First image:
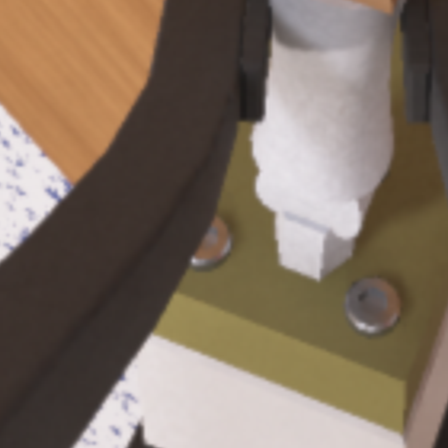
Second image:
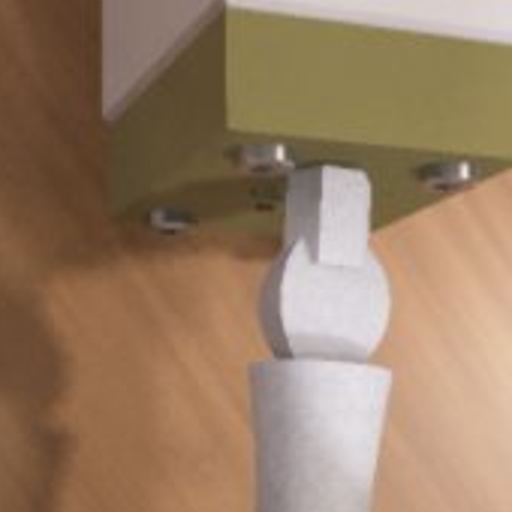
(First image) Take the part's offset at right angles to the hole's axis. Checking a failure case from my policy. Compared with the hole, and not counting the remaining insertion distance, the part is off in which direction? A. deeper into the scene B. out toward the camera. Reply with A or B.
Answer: B
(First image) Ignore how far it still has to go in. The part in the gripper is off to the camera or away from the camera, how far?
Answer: To the camera, 9.7 mm.
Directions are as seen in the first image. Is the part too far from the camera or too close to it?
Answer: Too close to the camera, by 9.7 mm.
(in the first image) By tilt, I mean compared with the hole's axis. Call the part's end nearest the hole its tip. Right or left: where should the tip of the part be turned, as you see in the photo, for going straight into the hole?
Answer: right
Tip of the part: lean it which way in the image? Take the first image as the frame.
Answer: Right
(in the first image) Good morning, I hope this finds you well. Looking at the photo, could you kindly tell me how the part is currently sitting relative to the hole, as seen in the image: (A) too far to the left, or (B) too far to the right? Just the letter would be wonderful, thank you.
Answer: A
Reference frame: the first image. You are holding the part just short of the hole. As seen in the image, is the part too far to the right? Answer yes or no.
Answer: No
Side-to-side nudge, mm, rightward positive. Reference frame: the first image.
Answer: 4.0 mm
